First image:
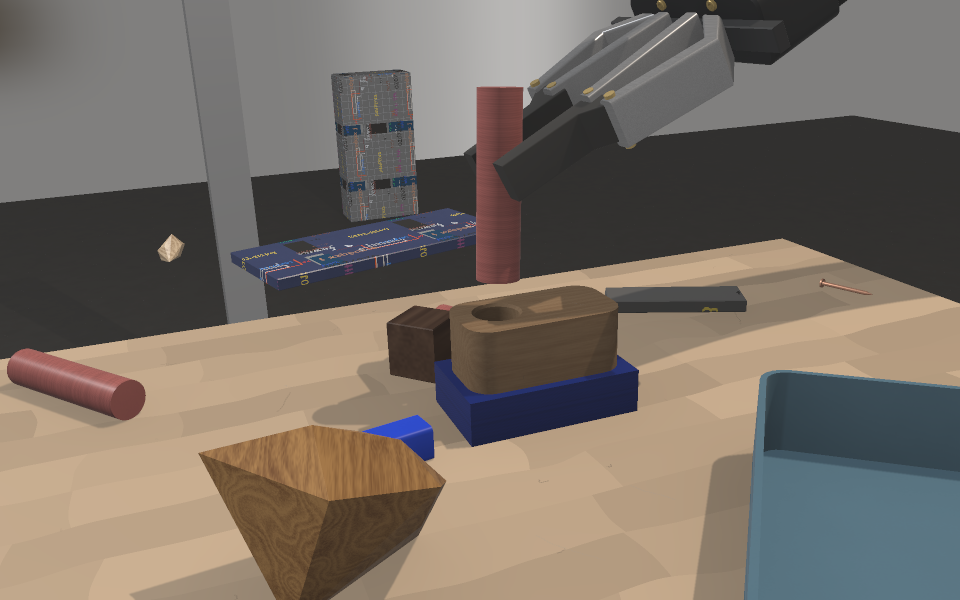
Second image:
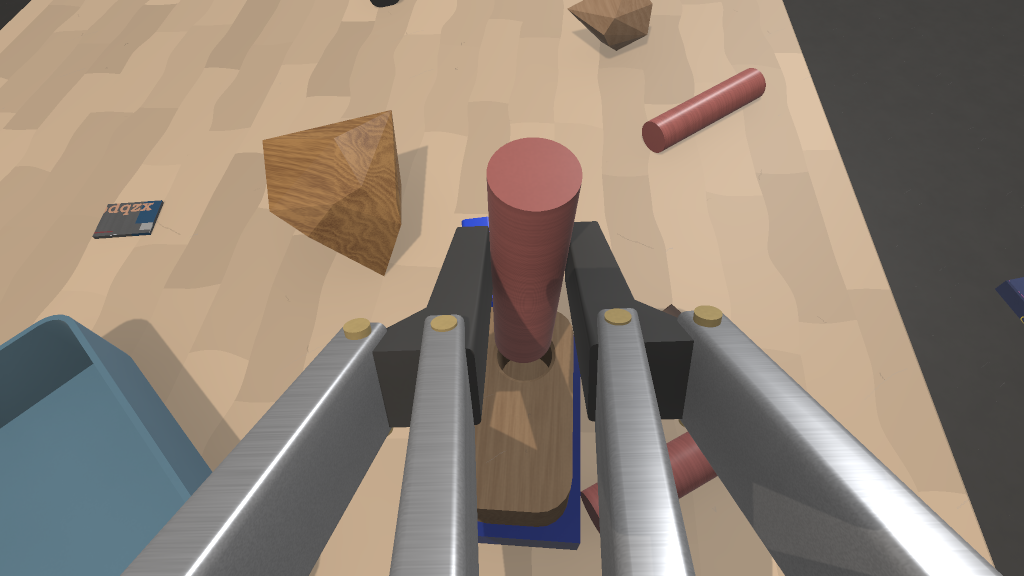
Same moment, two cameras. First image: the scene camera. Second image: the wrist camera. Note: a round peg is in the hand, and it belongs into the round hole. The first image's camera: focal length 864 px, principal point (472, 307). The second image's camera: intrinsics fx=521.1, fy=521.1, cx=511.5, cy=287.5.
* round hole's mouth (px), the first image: (496, 311)
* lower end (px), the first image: (497, 278)
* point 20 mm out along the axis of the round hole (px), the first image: (495, 268)
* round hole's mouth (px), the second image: (524, 353)
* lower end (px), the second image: (523, 336)
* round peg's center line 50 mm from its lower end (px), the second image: (528, 255)
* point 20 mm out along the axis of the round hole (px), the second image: (522, 326)
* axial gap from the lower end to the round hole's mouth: 15.2 mm
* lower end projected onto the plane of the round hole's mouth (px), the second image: (524, 355)
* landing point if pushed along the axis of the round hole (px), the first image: (498, 311)
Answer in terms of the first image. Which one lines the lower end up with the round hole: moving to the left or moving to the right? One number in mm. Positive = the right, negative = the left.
-0.9
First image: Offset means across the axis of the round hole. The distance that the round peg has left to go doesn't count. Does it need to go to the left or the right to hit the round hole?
left
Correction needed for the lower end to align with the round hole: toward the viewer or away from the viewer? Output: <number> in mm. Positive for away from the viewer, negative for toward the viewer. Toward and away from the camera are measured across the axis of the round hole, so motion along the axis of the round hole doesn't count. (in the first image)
-0.4
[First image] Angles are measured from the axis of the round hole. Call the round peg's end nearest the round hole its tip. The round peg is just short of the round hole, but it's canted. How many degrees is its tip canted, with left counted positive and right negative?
+2°
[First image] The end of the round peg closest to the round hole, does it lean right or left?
It leans left.
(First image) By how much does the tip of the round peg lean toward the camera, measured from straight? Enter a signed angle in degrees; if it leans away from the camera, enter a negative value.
5°
